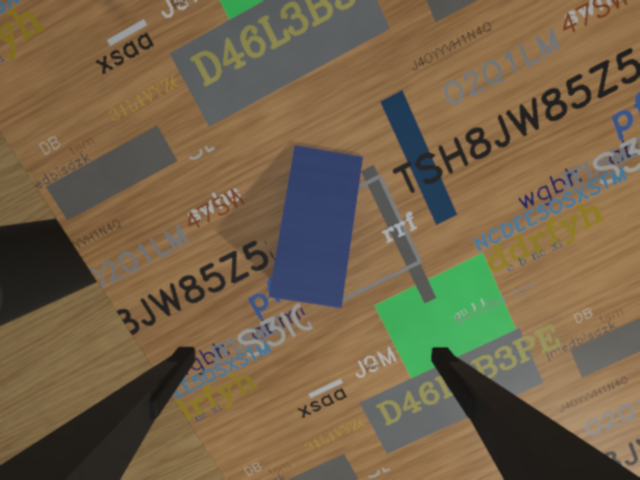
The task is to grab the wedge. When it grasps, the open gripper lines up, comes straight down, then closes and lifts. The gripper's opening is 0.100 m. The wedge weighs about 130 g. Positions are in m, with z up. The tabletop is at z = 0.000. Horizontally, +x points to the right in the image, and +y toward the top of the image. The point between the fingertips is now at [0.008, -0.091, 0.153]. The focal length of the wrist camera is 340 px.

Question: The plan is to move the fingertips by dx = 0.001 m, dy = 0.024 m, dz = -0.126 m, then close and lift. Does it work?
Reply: No.

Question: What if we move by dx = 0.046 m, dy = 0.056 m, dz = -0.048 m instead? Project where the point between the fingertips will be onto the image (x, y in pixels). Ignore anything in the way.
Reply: [399, 212]

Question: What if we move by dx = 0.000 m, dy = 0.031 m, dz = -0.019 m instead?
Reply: [313, 271]

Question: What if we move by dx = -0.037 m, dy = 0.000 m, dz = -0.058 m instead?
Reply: [251, 305]

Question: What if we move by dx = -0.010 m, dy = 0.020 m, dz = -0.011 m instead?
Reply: [292, 300]
